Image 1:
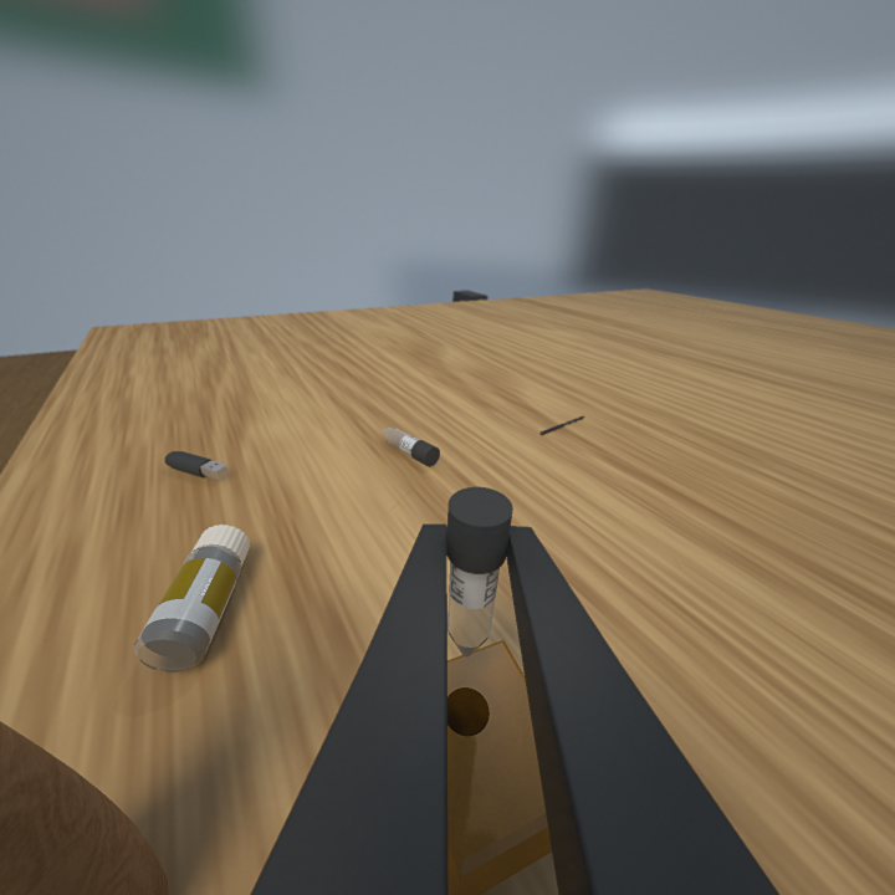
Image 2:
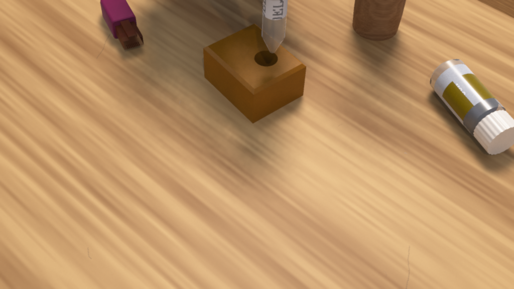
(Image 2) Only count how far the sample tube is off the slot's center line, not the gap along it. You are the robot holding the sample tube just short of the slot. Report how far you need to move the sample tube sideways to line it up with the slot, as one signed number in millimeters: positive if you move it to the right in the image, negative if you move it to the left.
-3.1 mm
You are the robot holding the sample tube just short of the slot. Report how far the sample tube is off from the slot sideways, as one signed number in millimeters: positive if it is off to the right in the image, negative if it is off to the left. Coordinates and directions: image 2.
+3.1 mm
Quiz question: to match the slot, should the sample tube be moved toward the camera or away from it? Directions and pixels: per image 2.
Away from it
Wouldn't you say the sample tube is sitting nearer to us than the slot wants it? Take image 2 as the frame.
Yes
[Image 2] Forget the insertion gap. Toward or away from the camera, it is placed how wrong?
Too much toward the camera
